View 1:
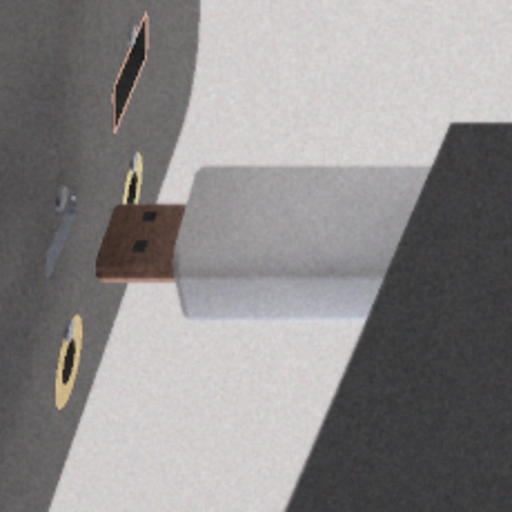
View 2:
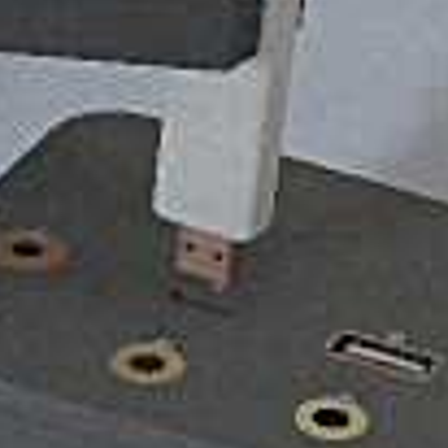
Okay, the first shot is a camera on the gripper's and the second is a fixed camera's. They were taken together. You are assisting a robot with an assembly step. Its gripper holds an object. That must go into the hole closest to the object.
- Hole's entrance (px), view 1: [61, 235]
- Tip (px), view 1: [107, 242]
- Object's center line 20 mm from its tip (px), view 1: [348, 242]
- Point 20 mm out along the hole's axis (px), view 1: [302, 270]
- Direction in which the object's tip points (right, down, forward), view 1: [-1.00, 0.00, 0.00]
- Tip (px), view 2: [204, 275]
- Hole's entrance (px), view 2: [203, 302]
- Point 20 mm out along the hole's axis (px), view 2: [207, 153]
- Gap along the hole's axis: 3.8 mm
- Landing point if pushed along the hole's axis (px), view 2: [203, 302]
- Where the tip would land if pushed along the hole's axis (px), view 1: [61, 235]
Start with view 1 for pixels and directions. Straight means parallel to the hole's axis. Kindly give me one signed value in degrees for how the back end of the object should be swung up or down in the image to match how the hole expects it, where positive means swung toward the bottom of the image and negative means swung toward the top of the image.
+8°
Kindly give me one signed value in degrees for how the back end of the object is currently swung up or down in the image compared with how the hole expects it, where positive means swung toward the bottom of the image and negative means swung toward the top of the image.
-8°
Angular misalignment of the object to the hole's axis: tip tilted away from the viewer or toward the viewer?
Away
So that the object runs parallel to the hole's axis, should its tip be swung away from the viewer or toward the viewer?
Toward
